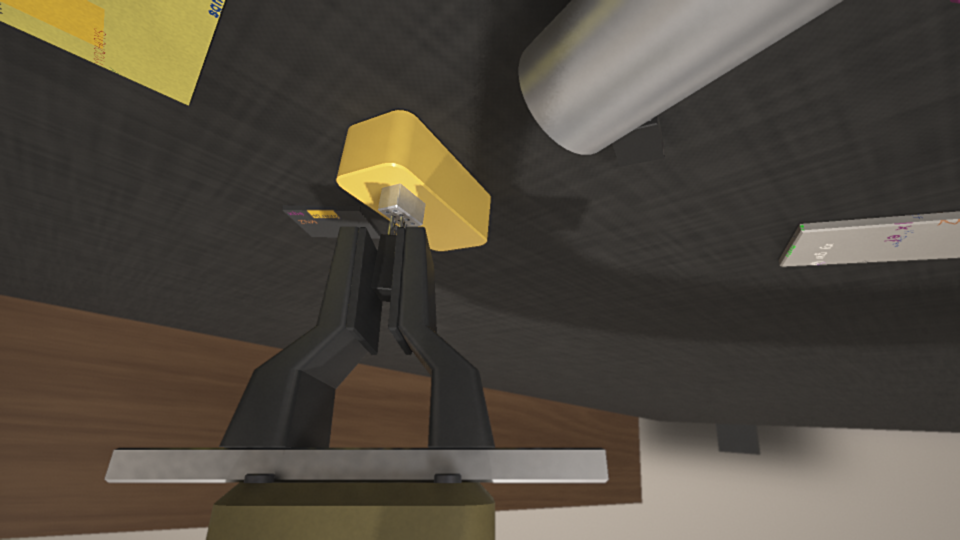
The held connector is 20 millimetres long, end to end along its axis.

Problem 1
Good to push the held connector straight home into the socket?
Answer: No. Twist the held connector 28° anticlockwise, as seen from its rear end. Then guide it straight in.

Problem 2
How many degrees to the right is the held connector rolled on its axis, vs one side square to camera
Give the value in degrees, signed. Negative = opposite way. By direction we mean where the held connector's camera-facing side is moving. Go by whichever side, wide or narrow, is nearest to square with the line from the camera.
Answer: -14

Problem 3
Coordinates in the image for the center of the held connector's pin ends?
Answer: (399, 223)

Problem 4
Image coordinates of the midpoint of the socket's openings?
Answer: (400, 218)

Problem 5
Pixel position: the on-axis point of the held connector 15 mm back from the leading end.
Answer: (390, 275)

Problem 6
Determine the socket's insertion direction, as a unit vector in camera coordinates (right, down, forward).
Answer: [0.09, -0.93, 0.36]

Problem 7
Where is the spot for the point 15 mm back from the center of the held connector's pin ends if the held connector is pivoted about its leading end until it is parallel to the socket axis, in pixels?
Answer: (391, 275)

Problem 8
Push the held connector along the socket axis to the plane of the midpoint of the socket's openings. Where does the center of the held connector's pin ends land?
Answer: (400, 218)
